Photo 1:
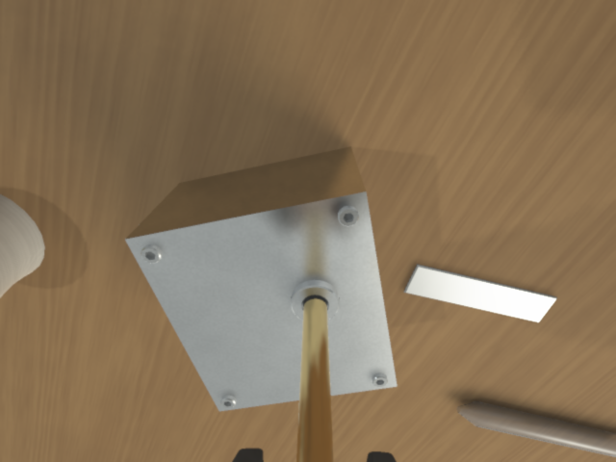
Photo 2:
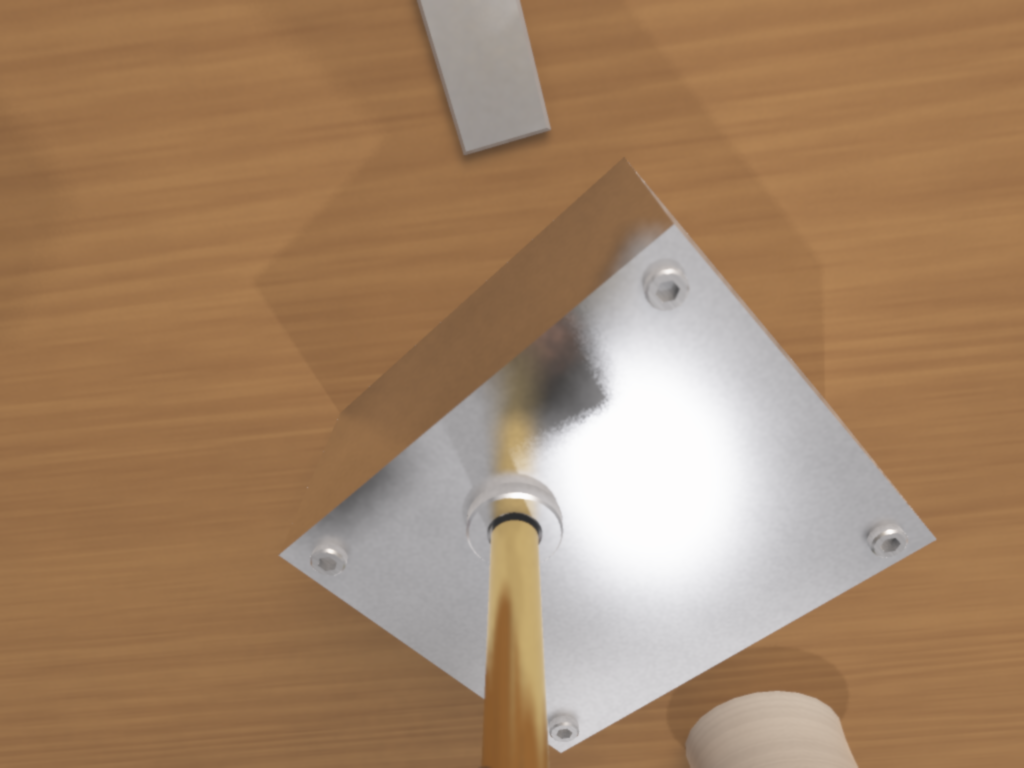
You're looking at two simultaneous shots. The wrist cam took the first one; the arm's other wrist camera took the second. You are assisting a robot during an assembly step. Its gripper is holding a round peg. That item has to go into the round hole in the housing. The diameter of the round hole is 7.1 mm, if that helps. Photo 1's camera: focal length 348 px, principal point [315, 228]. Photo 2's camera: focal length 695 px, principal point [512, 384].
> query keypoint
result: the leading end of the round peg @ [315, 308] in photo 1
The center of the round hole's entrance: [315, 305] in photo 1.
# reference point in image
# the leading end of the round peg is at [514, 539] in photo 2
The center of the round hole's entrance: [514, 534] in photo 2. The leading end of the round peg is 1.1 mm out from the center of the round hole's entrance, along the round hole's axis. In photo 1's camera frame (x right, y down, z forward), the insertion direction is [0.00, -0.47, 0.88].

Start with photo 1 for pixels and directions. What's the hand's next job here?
It's lined up and straight, so guide it straight in.
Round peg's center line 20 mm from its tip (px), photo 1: [315, 365]
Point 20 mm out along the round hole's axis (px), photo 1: [315, 361]
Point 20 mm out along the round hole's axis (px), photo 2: [514, 646]
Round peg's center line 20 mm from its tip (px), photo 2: [515, 653]
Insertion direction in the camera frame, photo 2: [0.00, -0.47, 0.88]
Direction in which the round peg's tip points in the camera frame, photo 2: [0.00, -0.47, 0.88]
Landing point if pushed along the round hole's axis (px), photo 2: [514, 534]
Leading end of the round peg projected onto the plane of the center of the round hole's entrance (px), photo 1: [315, 305]
